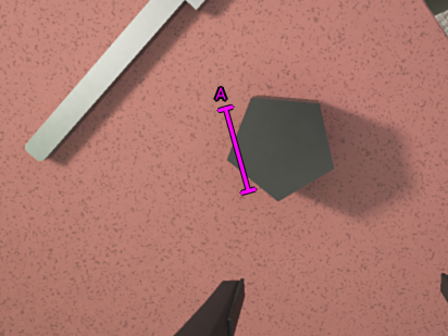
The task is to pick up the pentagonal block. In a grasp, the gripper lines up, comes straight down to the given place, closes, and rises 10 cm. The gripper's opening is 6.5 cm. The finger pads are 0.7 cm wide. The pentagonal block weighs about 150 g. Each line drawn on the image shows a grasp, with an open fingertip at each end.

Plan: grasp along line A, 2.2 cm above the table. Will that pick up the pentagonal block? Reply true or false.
false
